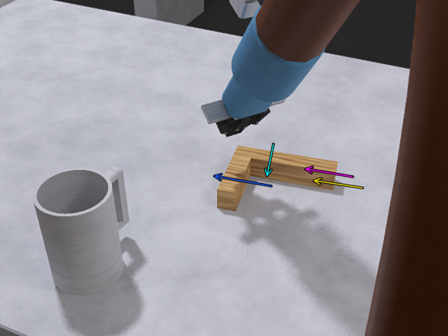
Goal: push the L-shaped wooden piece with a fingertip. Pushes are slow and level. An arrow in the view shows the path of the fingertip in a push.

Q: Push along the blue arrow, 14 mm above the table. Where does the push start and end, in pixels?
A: From (271, 186) to (214, 176)

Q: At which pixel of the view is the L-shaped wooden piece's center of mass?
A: (266, 172)

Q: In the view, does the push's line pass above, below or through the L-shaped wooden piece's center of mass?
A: Below it

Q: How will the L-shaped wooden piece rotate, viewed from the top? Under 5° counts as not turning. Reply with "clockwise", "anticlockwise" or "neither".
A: clockwise
